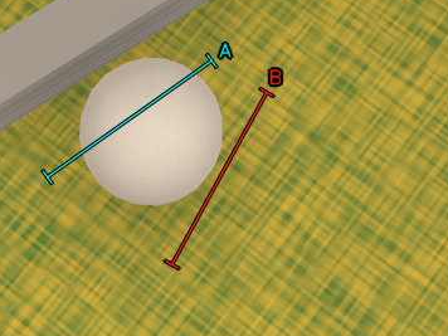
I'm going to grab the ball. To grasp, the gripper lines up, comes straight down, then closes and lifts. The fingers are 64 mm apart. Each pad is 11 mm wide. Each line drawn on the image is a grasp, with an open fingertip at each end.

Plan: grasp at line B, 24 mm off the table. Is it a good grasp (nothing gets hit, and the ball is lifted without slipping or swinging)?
No
